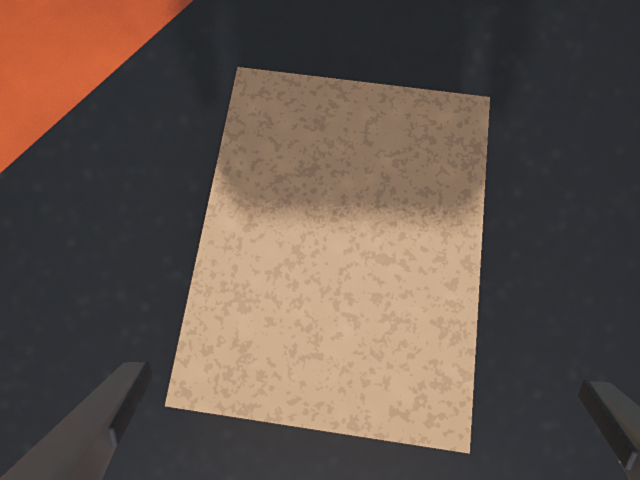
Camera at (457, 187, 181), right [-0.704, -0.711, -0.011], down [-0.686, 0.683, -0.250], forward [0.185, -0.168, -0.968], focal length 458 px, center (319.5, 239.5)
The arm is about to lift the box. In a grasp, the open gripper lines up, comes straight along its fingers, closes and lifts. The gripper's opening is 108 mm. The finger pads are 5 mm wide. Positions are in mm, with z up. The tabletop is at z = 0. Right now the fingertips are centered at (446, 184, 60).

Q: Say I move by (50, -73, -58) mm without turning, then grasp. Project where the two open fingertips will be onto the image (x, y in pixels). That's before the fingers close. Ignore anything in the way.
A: (258, 153) and (515, 161)

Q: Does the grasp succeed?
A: No

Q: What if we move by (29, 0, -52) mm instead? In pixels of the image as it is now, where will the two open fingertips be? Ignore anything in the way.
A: (152, 308) and (441, 320)

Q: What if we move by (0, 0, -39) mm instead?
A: (194, 366) and (516, 380)

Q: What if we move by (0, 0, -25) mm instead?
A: (181, 367) and (535, 382)
